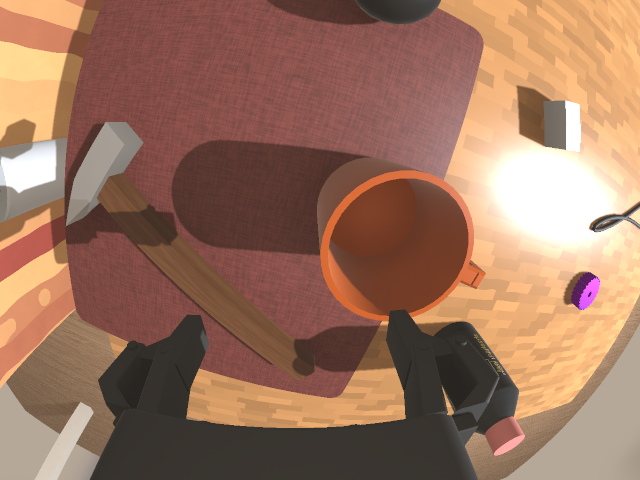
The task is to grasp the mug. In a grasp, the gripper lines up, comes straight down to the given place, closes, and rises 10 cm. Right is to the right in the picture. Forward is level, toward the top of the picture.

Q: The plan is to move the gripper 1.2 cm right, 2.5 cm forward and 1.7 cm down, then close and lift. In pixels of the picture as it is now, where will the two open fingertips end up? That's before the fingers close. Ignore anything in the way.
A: (232, 263) and (410, 257)

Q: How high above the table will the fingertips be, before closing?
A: 9.1 cm

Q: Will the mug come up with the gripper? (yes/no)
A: no
